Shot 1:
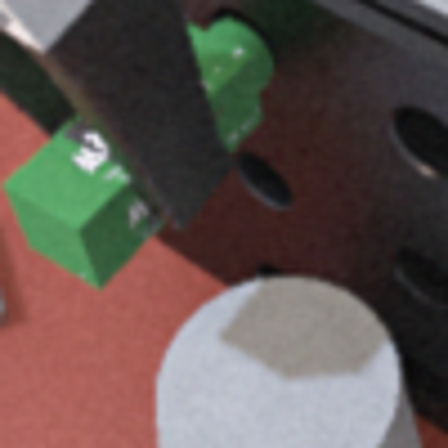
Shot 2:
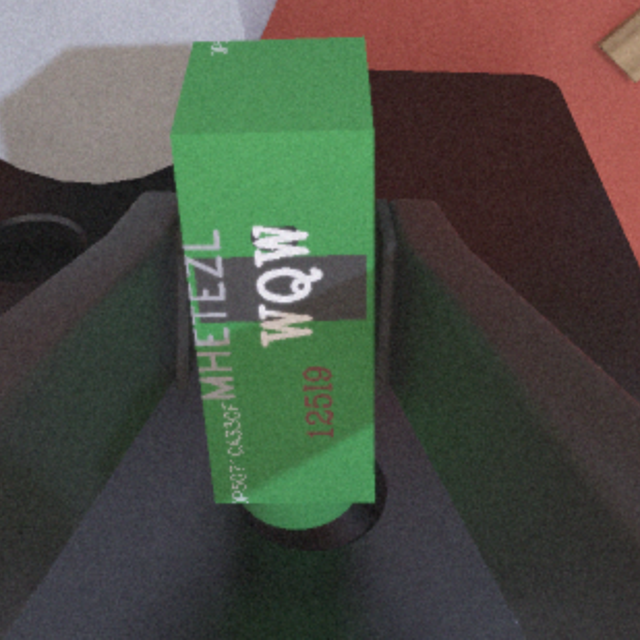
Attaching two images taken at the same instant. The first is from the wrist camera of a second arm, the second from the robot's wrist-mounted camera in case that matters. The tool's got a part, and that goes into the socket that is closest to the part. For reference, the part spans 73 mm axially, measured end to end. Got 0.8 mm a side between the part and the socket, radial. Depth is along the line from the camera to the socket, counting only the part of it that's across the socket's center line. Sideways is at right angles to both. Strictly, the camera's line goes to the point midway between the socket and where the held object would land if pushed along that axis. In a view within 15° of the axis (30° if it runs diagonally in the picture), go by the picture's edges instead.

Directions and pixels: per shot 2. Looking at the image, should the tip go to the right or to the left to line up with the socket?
right
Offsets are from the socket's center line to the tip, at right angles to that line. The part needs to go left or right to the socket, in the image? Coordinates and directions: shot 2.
Right
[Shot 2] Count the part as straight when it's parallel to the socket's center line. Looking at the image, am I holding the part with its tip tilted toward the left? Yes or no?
No
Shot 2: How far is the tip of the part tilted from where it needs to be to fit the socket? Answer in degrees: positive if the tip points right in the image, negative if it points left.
+4°
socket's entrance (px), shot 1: (242, 43)
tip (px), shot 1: (243, 50)
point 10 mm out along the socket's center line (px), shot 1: (218, 64)
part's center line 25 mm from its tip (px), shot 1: (184, 108)
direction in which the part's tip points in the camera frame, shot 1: [0.53, -0.61, 0.60]
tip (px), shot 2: (298, 476)
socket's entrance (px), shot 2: (310, 485)
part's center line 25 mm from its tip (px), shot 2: (291, 362)
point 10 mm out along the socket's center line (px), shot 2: (312, 442)
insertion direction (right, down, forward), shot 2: [-0.02, 0.86, 0.51]
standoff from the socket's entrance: 2 mm
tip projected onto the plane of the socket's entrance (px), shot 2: (298, 485)
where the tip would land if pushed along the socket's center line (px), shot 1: (248, 46)
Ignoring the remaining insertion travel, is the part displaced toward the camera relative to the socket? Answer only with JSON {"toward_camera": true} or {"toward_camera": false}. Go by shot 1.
{"toward_camera": true}
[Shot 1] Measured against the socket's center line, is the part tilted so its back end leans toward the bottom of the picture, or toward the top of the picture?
down
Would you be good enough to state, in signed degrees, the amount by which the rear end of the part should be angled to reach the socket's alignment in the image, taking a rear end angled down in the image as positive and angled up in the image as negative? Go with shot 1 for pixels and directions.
-3°
